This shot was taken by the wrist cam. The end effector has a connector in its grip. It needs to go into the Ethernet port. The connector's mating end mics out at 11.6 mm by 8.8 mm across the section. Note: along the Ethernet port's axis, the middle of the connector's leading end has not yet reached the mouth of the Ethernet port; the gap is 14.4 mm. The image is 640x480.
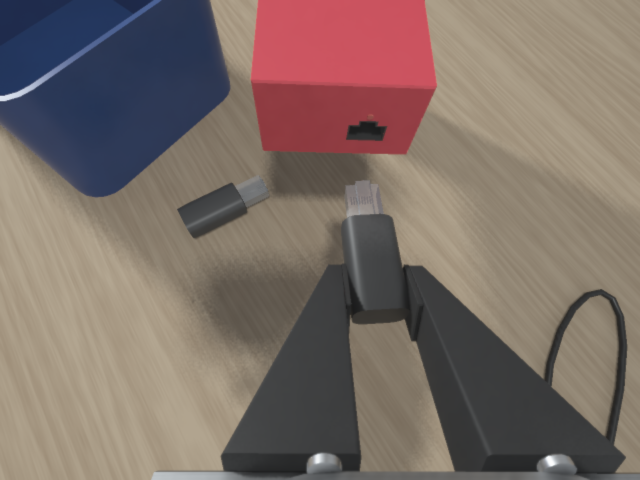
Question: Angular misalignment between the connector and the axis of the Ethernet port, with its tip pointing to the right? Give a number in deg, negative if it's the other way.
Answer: -5
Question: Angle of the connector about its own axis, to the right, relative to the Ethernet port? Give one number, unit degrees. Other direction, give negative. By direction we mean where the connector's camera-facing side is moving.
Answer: -2
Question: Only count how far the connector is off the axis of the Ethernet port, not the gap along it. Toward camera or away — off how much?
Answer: 13.4 mm away from the camera.
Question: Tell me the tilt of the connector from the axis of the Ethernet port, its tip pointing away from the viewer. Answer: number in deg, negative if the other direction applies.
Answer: +8
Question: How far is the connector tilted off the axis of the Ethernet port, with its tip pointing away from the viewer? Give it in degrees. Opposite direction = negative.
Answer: +8
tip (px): [360, 190]
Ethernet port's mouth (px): [366, 133]
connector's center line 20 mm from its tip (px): [368, 237]
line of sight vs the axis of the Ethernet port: 53°
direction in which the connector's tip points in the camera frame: [-0.07, -0.86, 0.50]
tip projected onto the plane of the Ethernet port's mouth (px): [359, 156]
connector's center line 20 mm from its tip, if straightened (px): [363, 241]
